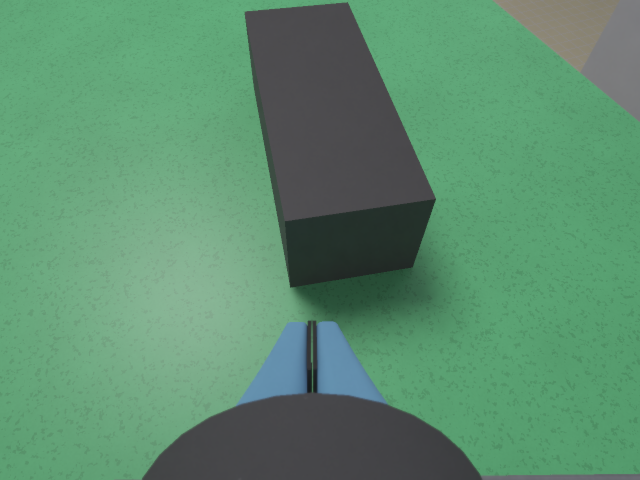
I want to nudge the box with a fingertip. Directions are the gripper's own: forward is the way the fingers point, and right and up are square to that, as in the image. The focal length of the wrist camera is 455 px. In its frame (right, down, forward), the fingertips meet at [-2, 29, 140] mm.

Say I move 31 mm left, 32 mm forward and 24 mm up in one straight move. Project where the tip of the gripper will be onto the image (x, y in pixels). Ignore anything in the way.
[223, 229]

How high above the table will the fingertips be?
26 mm

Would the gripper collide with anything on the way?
No.
